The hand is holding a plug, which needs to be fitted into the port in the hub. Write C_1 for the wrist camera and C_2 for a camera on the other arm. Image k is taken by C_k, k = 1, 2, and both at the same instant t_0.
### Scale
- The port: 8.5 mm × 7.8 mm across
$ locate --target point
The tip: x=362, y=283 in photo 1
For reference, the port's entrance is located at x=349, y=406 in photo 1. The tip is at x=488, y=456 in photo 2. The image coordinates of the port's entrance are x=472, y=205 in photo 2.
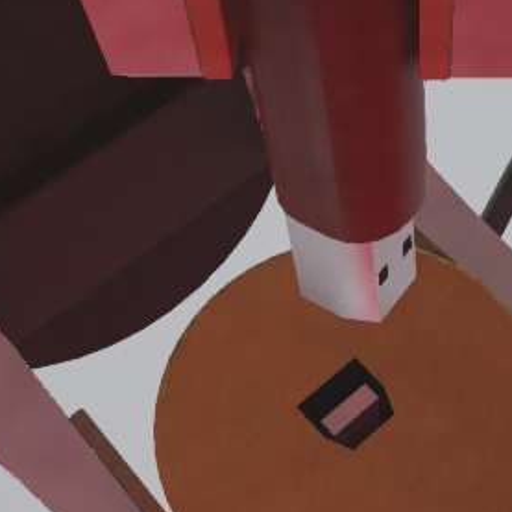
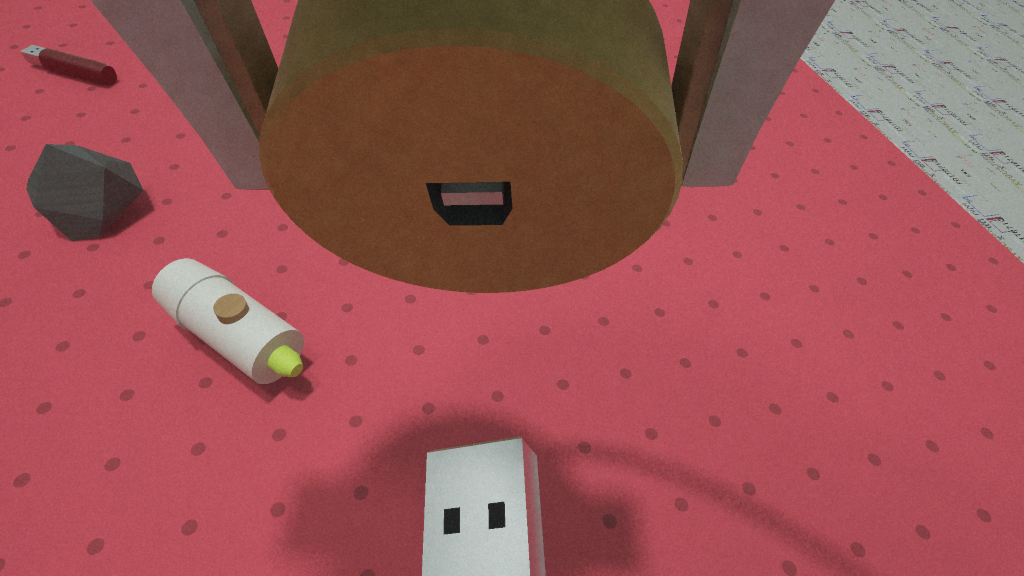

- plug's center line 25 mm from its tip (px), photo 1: x=336, y=63
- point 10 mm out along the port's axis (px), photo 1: x=346, y=371
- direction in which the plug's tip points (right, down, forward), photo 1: [0.06, 0.61, 0.79]
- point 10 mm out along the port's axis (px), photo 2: x=467, y=290
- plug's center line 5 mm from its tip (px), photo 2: x=490, y=519
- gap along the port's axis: 25.7 mm
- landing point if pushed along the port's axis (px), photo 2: x=497, y=204
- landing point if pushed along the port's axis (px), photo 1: x=368, y=390
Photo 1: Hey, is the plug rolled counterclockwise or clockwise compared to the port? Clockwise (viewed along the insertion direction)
counterclockwise
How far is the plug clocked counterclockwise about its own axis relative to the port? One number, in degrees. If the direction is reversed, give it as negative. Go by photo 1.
14.3
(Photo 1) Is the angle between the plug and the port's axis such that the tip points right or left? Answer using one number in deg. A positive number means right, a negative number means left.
2.2
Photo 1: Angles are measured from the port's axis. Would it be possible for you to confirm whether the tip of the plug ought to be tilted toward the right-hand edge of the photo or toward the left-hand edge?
It ought to be tilted toward the left-hand edge.
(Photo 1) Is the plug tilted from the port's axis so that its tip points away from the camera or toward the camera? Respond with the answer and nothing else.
toward
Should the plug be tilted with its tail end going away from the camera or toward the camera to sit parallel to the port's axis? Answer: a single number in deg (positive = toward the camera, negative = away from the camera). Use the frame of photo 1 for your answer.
9.5
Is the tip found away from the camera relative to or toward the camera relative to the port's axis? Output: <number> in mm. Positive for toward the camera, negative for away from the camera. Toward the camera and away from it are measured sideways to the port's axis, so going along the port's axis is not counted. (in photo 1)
-1.6
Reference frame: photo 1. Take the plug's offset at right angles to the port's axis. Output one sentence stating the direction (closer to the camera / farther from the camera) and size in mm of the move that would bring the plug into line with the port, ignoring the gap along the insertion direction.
Move it 1.6 mm closer to the camera.
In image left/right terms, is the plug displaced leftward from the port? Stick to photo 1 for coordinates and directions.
No
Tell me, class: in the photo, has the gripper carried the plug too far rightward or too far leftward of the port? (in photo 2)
It has carried it too far rightward.
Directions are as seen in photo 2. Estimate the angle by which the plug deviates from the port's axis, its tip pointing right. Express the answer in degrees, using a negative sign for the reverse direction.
-3.0
